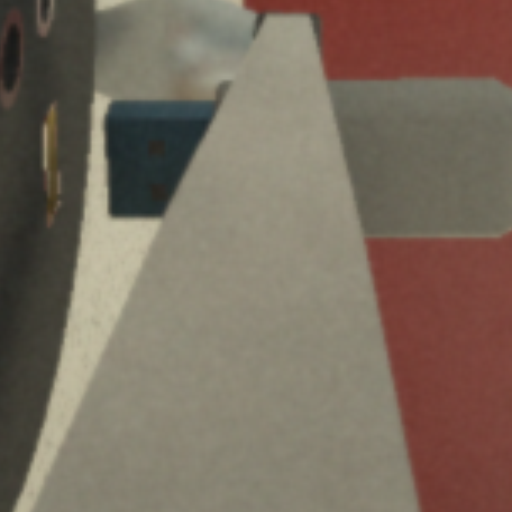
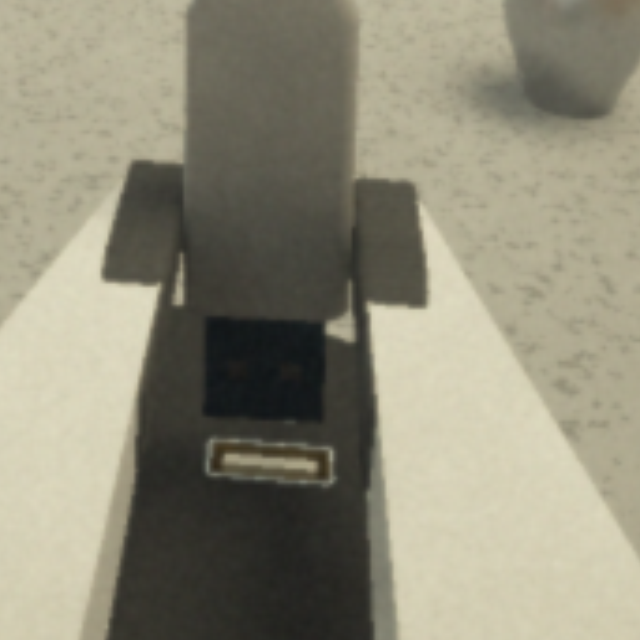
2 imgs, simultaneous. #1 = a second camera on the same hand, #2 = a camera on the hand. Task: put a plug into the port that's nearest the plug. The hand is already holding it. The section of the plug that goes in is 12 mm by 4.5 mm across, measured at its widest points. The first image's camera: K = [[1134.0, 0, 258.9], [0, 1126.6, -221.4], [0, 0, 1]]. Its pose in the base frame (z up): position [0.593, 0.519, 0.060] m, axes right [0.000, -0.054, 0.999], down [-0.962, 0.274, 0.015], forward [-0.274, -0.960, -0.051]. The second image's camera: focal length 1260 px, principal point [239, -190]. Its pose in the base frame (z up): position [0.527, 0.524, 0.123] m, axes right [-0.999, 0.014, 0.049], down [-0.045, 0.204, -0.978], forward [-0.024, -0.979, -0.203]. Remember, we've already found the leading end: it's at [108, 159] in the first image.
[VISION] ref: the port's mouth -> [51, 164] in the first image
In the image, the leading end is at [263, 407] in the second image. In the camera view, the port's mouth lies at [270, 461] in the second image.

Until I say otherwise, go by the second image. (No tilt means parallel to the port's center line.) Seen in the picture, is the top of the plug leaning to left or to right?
left

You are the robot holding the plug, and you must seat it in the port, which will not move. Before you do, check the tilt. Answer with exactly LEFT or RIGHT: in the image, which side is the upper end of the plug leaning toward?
LEFT
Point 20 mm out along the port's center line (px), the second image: [281, 286]

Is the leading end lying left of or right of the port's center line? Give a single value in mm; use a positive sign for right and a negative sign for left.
-1

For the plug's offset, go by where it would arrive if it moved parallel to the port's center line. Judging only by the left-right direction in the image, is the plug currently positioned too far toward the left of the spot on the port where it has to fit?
Yes
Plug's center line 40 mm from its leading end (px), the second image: [272, 33]
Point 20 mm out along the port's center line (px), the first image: [231, 170]
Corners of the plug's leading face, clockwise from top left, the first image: [109, 99], [115, 197], [108, 220], [102, 120]

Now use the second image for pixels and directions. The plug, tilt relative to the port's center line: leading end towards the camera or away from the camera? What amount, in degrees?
Towards, 1 degree

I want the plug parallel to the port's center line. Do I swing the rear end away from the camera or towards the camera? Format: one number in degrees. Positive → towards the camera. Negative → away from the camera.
1
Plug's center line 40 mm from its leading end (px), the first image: [475, 157]
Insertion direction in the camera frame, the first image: [-1.00, -0.01, 0.05]

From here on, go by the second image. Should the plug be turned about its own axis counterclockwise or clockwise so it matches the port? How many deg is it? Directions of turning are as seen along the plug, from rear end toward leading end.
0 degrees
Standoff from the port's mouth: 7 mm
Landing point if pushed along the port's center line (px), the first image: [50, 157]
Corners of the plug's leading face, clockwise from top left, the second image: [206, 390], [322, 396], [323, 425], [202, 418]
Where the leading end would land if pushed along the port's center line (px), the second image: [260, 463]
